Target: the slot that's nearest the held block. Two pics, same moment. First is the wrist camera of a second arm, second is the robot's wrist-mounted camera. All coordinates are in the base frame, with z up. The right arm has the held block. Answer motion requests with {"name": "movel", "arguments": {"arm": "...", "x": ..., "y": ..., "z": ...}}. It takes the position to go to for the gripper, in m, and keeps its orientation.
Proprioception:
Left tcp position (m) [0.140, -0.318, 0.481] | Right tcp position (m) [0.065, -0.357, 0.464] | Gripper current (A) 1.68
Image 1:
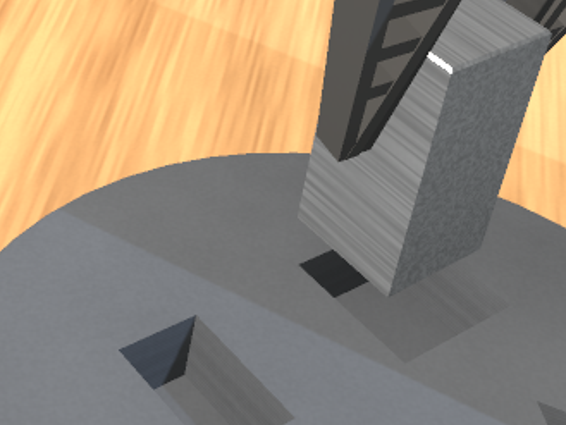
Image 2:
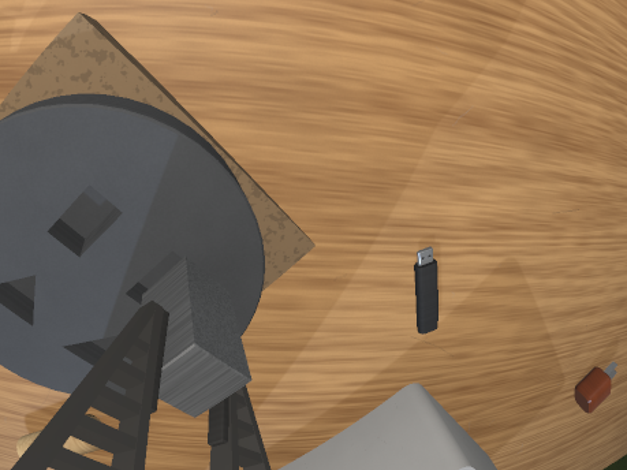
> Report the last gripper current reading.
1.68 A
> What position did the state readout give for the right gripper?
[0.065, -0.357, 0.464]
